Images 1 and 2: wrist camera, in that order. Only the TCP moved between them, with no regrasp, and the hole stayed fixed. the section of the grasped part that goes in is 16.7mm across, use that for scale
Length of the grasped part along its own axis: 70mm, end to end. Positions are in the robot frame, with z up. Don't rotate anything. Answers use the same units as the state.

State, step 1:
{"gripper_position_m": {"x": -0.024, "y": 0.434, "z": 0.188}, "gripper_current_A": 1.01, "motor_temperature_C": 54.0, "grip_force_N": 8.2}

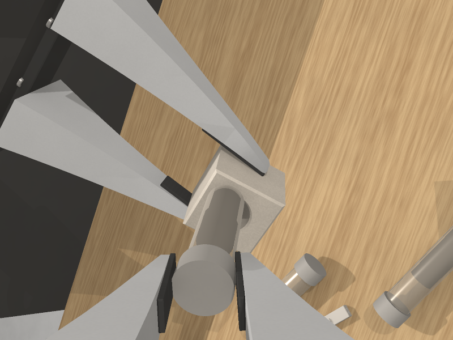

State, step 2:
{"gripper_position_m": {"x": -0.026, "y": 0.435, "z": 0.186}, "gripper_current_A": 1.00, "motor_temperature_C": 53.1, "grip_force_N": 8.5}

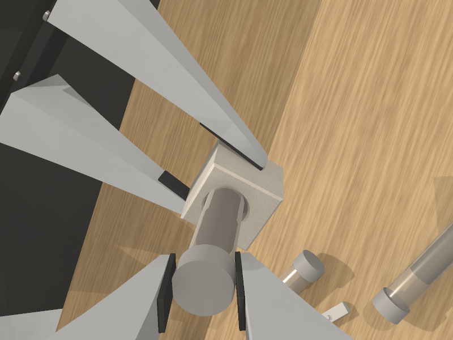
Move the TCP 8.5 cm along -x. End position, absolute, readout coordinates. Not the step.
{"x": -0.111, "y": 0.435, "z": 0.186}
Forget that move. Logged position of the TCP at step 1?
{"x": -0.024, "y": 0.434, "z": 0.188}
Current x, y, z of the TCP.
{"x": -0.026, "y": 0.435, "z": 0.186}
